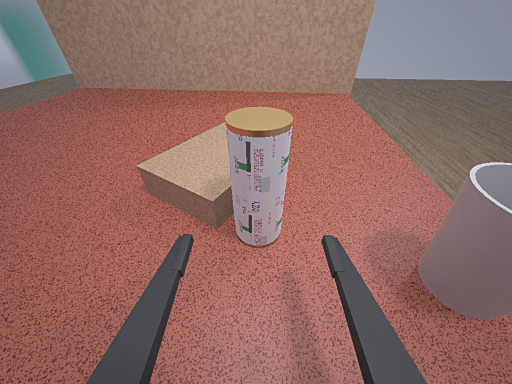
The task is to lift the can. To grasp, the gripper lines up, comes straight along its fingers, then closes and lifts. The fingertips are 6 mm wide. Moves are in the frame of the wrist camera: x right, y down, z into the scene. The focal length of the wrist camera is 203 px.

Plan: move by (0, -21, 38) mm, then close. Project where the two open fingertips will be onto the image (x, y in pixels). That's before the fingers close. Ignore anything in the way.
(206, 205) and (309, 206)

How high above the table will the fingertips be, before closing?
59 mm

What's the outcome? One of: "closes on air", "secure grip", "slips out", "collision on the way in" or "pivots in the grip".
slips out
